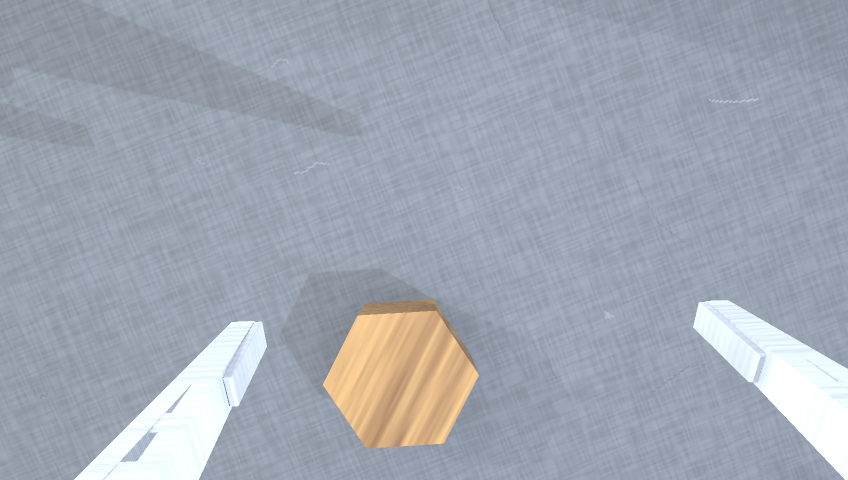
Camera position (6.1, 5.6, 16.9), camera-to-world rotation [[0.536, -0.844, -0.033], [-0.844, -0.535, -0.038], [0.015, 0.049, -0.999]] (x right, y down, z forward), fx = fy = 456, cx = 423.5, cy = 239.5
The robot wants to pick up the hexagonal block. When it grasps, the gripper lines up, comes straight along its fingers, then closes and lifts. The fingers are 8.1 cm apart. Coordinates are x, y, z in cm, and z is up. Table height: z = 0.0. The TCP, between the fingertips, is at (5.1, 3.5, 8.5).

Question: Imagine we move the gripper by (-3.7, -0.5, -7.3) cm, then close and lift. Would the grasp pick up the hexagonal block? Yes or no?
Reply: Yes

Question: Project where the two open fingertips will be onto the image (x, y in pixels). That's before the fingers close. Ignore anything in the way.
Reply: (291, 376) and (522, 365)

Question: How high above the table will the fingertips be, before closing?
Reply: 1.1 cm

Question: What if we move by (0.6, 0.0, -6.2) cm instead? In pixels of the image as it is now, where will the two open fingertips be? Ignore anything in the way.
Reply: (339, 268) and (590, 257)

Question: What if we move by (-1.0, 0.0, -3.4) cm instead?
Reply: (288, 331) and (597, 318)
